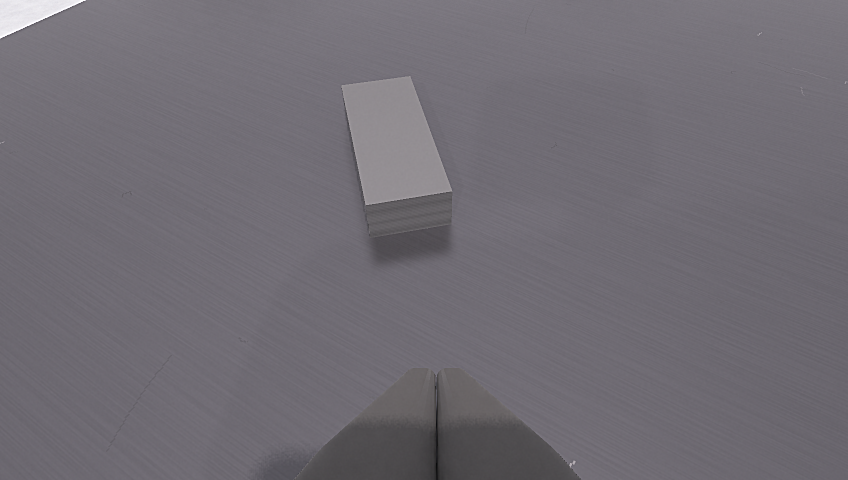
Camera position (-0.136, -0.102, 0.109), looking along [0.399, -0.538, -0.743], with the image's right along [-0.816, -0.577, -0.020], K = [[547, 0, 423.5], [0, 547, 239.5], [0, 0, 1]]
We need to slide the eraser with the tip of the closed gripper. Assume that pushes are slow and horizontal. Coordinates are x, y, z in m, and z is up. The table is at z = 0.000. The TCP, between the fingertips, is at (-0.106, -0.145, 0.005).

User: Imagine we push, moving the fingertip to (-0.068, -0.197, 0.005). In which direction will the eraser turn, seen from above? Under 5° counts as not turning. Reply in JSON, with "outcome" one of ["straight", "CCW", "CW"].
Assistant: {"outcome": "CCW"}
